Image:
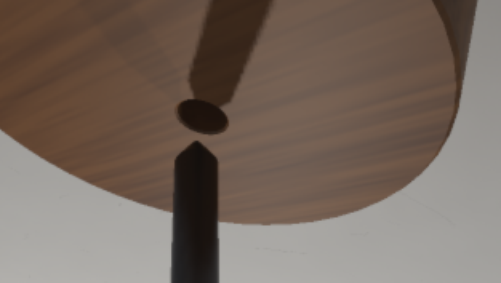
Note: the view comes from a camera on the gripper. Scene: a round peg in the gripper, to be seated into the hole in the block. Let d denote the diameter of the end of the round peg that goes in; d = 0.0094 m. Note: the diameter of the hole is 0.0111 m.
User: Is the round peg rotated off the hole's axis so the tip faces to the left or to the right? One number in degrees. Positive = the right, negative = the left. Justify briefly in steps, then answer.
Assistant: Tip at (196, 143)
30 mm back along its center line: (195, 260)
If it were straight, that would be at (158, 268)
The difference has a component of 32.2 px to the right
At about 5.03 px/mm, that's 32.2 / 5.03 = 6.4 mm
Its back end leans asin(6.4 / 30) = 12° that way, so its tip points to the left
Answer: -12
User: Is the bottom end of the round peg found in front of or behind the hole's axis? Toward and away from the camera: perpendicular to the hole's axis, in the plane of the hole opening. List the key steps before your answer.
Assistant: Tip at (196, 143), hole at (201, 117)
Gap along the axis ≈ 4.6 mm
Pushed straight in, it lands at (202, 125)
Its miss has a component of 7.7 px away from the viewer
Scale that way ≈ 2.62 px/mm
Offset = 7.7 / 2.62 = 2.9 mm
Answer: behind
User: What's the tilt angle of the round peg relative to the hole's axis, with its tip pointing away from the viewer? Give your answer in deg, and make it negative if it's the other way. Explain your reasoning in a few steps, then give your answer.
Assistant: If it were straight, the round peg would be seen about 59° from end-on
It's seen about 47° from end-on
Its back end leans 59 - 47 = 12° toward the viewer, so its tip points away from the viewer
Answer: 12
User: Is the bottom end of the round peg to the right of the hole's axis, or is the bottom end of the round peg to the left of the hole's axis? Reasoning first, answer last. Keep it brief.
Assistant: Tip at (196, 143), hole at (201, 117)
Gap along the axis ≈ 4.6 mm
Pushed straight in, it lands at (202, 125)
Its miss has a component of 2.8 px to the right
Scale that way ≈ 4.64 px/mm
Offset = 2.8 / 4.64 = 0.6 mm
Answer: right
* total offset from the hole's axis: 3.0 mm
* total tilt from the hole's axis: 18°
